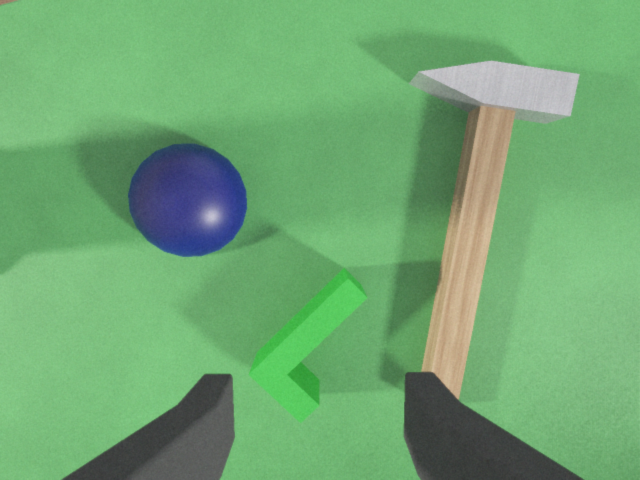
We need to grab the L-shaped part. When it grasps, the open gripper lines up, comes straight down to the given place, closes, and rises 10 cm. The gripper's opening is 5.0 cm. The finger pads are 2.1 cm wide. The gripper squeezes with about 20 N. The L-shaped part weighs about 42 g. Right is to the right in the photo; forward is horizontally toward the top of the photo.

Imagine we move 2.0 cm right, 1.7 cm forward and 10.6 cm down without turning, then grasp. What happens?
It slips out as the fingers close.

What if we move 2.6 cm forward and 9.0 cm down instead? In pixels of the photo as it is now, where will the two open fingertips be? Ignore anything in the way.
(270, 264) and (366, 264)

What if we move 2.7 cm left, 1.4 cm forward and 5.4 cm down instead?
(197, 306) and (313, 306)
